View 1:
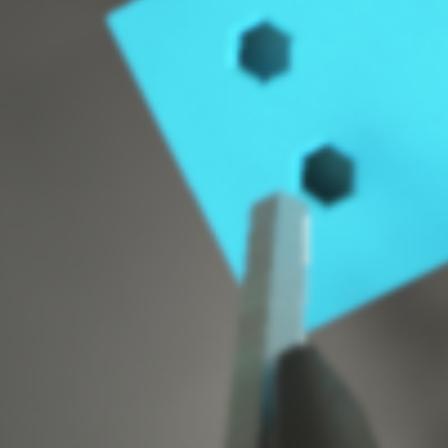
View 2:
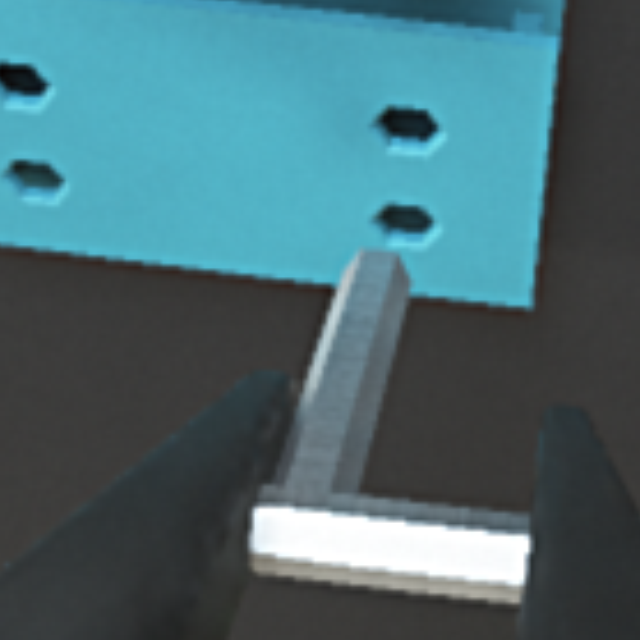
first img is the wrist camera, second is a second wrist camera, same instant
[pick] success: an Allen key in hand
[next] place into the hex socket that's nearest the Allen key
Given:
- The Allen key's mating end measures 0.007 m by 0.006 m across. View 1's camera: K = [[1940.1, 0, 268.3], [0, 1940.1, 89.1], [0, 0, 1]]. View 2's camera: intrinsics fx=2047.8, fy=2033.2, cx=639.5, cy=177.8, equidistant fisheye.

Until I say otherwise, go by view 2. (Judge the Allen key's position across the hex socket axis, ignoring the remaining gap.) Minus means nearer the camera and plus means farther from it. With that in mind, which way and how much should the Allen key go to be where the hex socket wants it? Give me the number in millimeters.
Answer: +2.6 mm
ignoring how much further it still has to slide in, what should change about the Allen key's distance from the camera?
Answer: make it farther
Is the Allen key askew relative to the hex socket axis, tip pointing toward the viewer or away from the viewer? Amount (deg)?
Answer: 27.5° away
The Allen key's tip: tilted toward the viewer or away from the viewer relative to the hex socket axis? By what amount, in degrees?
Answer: 27.5° away
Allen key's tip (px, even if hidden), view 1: (280, 216)
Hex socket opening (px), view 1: (324, 175)
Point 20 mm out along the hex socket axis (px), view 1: (275, 191)
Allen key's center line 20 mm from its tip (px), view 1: (271, 323)
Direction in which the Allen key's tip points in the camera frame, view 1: [0.05, -0.45, 0.89]
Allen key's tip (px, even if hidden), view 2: (378, 275)
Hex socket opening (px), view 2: (407, 131)
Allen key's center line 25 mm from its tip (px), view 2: (344, 388)
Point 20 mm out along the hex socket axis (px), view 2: (380, 275)
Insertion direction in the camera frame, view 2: [0.06, -0.75, 0.66]
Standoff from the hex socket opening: 22.1 mm
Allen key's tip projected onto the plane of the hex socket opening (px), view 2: (408, 115)
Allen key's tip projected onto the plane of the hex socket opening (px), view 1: (333, 195)
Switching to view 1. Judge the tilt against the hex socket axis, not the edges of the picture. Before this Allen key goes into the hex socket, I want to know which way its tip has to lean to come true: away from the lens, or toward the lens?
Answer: Toward the lens
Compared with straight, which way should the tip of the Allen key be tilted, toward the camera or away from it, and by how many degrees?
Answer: Toward the camera, 3.7°
